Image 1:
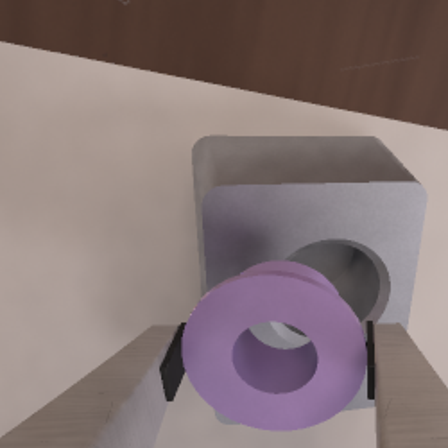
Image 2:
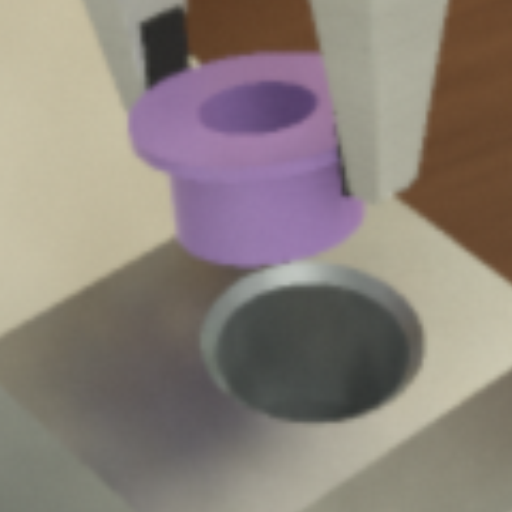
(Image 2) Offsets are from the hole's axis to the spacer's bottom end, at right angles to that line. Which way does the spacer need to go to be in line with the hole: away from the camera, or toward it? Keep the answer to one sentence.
It needs to go toward the camera.

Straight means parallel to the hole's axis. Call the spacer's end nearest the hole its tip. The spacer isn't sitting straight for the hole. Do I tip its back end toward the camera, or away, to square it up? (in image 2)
Toward

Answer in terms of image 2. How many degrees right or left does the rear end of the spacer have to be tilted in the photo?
8° right.

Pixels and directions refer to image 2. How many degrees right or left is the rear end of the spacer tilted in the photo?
8° left.

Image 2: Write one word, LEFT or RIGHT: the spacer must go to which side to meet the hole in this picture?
RIGHT

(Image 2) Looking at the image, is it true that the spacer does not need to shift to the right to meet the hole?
No

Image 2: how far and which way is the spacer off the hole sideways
6.4 mm left
